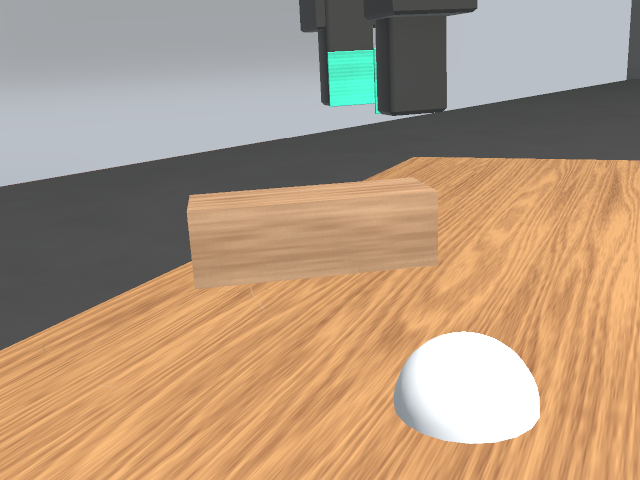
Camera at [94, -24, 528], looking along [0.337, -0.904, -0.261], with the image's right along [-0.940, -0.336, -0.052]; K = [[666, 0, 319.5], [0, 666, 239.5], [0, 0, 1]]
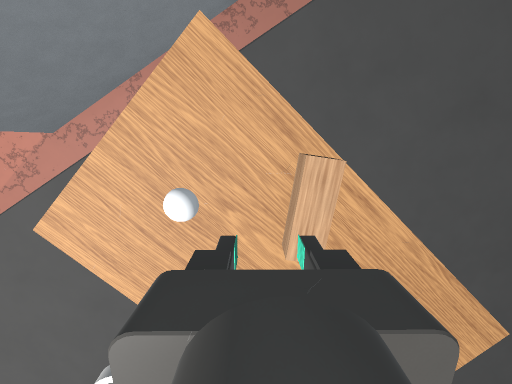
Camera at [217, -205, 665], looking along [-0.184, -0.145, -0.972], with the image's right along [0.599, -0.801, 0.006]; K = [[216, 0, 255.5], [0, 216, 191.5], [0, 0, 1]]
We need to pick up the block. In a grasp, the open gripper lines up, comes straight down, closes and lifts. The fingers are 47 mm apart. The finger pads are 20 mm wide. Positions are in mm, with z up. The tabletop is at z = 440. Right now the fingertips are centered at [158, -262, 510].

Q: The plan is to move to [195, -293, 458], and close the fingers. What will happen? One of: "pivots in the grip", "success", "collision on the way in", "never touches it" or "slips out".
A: success

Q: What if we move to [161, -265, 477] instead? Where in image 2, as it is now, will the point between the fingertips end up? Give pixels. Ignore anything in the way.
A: [270, 229]

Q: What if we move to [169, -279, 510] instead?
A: [293, 248]

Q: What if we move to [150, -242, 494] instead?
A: [242, 231]

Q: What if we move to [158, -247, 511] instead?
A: [253, 236]

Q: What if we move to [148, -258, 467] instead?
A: [256, 231]

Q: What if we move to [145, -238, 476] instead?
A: [236, 225]

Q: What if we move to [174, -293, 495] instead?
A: [307, 244]
